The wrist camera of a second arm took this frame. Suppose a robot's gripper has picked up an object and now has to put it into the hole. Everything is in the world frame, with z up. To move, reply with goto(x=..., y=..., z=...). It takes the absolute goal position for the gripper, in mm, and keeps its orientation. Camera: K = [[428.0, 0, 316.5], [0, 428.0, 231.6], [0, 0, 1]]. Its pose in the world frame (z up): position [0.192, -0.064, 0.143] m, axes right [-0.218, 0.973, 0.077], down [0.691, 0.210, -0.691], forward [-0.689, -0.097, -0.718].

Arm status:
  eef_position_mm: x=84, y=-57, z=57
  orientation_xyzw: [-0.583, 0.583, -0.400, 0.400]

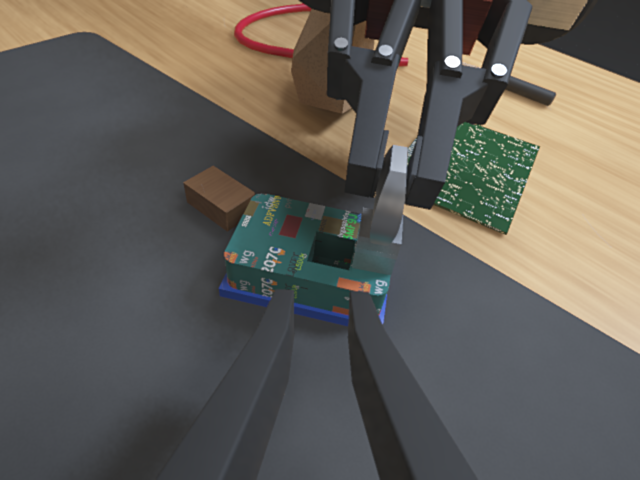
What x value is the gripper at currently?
84 mm
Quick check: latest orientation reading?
[-0.583, 0.583, -0.400, 0.400]
